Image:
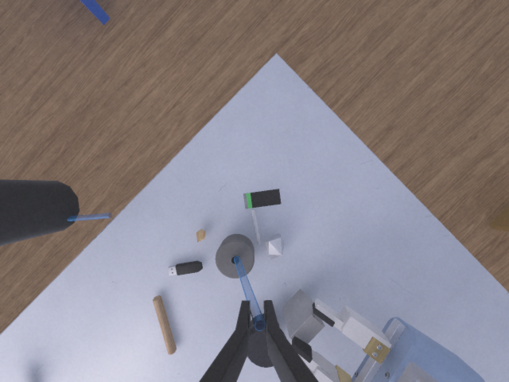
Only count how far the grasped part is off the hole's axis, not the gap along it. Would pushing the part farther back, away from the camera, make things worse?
No
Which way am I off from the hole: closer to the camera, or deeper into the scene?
Closer to the camera.
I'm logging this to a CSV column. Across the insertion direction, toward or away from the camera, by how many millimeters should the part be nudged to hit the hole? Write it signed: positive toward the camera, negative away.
-2.9
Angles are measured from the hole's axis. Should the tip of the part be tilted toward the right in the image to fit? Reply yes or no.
yes
